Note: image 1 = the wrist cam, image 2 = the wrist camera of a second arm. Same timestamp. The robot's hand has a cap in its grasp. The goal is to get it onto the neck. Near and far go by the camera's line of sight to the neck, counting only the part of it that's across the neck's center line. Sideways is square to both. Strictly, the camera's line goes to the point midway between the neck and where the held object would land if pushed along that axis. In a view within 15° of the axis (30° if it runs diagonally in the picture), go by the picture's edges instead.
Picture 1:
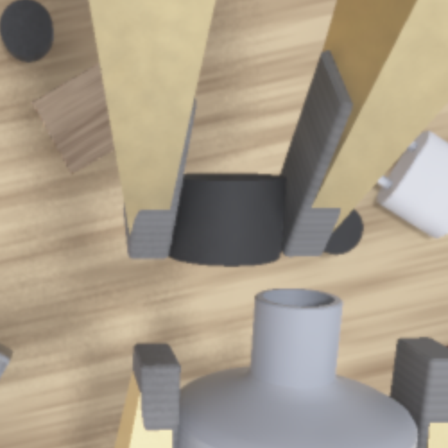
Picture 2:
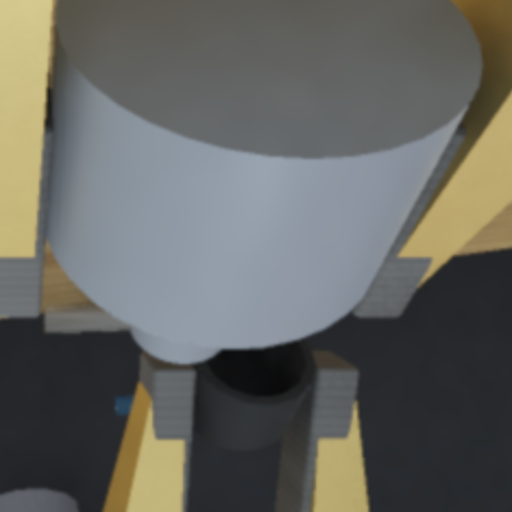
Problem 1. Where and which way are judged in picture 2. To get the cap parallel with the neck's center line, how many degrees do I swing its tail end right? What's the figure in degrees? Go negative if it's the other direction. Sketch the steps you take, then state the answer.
Leading end at (254, 355)
10 mm back along its center line: (241, 387)
If it were straight, that would be at (241, 387)
The difference has a component of 0.0 px left
At about 5.32 px/mm, that's 0.0 / 5.32 = 0.0 mm
Its tail end leans asin(0.0 / 10) = 0° that way
Final answer: 0

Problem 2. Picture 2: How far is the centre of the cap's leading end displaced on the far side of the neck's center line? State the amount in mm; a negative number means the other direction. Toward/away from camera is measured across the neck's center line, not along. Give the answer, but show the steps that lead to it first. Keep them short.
Picture 2: leading end at (254, 355), neck at (177, 325)
Picture 1: leading end at (222, 255), neck at (298, 297)
Let g be the gap along the axis, d the offset away from picture 2's camera, and s the offset to the right in picture 2
s ≈ 14.5 mm
In picture 2 it looks 1.7 mm out along the axis: 0.67 g - 0.74 d + 0.06 s = 1.7
In picture 1 it looks 7.2 mm out along the axis: 0.97 g + 0.17 d - 0.16 s = 7.2
Solving: g = 8.6 mm, d = 6.7 mm
Final answer: 6.7

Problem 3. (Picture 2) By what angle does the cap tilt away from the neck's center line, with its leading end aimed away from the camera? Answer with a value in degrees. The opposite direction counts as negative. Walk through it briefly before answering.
Leading end at (254, 355)
10 mm back along its center line: (241, 387)
If it were straight, that would be at (241, 387)
The difference has a component of 0.0 px farther from the camera
At about 4.03 px/mm, that's 0.0 / 4.03 = 0.0 mm
Its tail end leans asin(0.0 / 10) = 0° that way
Final answer: 0
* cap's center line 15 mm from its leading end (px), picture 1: (226, 178)
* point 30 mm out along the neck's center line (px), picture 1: (311, 143)
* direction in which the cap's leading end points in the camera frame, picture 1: [0.01, 0.96, 0.28]
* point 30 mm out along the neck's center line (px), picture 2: (150, 420)
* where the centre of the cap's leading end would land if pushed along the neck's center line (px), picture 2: (267, 325)
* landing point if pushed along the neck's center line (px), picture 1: (220, 298)
